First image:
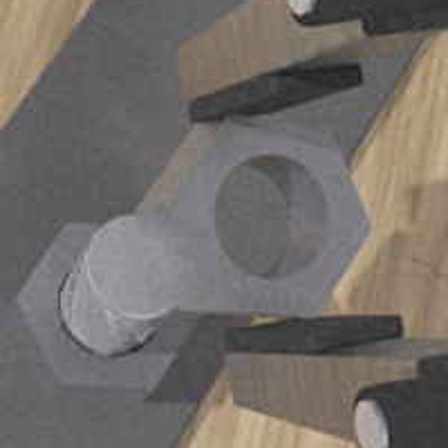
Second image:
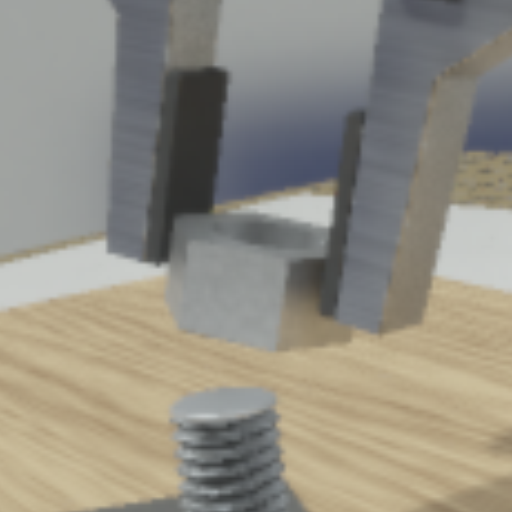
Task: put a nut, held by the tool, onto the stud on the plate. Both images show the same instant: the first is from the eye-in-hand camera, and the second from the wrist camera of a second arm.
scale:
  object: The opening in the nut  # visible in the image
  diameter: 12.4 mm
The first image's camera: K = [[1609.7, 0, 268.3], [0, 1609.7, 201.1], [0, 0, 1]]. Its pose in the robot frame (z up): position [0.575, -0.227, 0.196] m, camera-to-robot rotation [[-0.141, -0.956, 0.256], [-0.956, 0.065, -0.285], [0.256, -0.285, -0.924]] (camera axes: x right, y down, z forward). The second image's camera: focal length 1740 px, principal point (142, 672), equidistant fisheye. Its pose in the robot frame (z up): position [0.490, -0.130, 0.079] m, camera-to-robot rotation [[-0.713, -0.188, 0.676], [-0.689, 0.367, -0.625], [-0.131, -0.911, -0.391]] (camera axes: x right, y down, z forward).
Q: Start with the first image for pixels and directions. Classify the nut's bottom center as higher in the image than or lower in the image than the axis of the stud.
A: higher
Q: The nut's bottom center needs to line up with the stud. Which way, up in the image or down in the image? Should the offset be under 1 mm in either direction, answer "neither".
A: down
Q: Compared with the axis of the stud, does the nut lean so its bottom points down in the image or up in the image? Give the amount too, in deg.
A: 12° up
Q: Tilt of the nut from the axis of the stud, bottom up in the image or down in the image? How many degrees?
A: 12° up
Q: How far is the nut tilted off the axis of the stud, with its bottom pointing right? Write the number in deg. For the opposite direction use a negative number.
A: -8
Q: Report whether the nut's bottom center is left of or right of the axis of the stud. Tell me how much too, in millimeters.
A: 8.9 mm right
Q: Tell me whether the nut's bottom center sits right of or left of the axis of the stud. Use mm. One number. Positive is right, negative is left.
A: 8.9
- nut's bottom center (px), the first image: (235, 222)
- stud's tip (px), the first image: (140, 264)
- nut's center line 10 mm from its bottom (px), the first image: (271, 217)
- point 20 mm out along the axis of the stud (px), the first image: (178, 212)
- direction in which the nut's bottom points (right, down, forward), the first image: [-0.38, 0.07, 0.92]
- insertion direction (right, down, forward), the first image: [-0.26, 0.28, 0.92]
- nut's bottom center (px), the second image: (256, 322)
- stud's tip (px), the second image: (222, 400)
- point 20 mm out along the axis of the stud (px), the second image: (199, 217)
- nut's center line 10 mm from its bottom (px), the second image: (267, 236)
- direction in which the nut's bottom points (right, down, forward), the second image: [-0.11, 0.88, 0.46]
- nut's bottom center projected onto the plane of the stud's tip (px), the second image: (262, 376)
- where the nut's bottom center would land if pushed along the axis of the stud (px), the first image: (221, 238)
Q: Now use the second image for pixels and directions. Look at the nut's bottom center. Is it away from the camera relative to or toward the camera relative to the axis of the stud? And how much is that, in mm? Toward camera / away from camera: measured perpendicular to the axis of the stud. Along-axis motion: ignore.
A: 8.3 mm away
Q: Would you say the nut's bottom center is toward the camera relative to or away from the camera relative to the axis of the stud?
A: away
